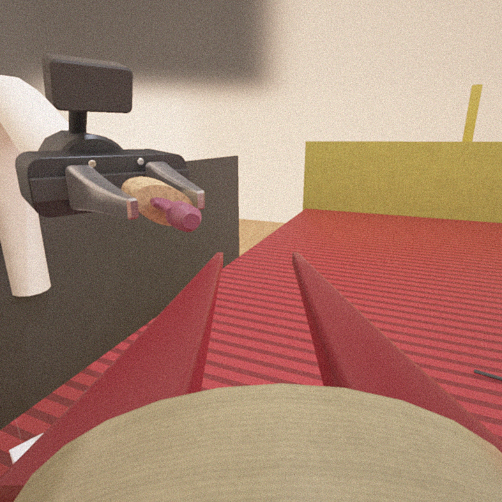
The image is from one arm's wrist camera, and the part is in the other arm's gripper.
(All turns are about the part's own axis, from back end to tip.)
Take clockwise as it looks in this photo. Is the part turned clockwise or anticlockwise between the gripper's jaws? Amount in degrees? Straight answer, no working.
Clockwise, 26°
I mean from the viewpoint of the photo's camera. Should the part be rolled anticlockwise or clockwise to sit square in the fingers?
Anticlockwise
